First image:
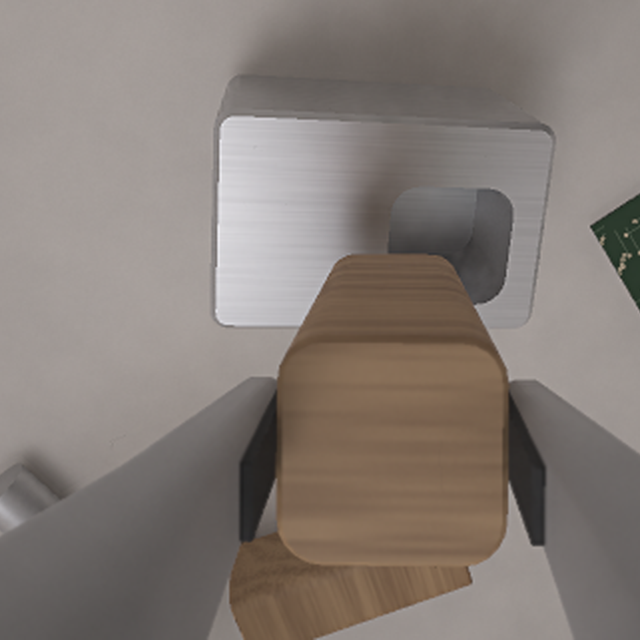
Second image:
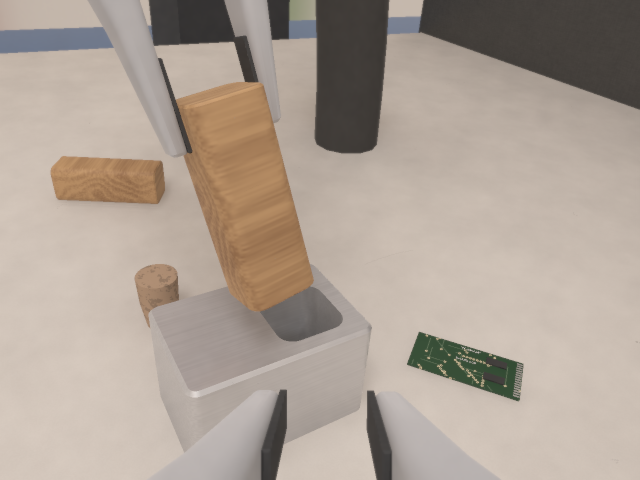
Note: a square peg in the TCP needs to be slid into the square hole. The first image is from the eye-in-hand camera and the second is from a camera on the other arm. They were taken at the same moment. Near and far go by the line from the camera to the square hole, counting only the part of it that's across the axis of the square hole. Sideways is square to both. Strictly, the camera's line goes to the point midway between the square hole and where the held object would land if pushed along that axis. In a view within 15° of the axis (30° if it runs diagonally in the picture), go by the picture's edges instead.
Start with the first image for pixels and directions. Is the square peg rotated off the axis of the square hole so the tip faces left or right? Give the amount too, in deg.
2° right
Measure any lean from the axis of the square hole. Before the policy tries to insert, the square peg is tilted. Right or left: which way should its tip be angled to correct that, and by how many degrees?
Left, 2 degrees
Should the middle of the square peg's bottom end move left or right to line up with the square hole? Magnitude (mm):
22 mm right
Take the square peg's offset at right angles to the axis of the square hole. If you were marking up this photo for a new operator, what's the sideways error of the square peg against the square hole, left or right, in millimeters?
Left, 22 mm
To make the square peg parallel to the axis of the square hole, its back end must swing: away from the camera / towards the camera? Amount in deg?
17° away
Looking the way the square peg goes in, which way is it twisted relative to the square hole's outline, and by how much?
Counterclockwise, 3°
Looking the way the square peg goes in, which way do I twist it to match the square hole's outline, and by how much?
Clockwise, 3°
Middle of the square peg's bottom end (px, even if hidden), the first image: (393, 317)
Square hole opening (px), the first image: (449, 247)
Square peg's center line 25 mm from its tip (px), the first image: (392, 341)
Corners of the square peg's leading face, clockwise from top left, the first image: (333, 257), (453, 258), (452, 378), (332, 376)
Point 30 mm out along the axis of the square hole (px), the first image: (475, 290)
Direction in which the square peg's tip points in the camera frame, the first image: [0.02, -0.01, 1.00]
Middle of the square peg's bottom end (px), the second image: (271, 287)
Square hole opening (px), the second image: (300, 312)
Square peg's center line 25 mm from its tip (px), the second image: (257, 239)
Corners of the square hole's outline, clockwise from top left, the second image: (252, 301), (313, 283), (349, 322), (284, 346)
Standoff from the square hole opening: 29 mm
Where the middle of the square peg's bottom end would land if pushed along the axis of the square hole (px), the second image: (271, 334)
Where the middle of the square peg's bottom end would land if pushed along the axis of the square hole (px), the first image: (378, 271)
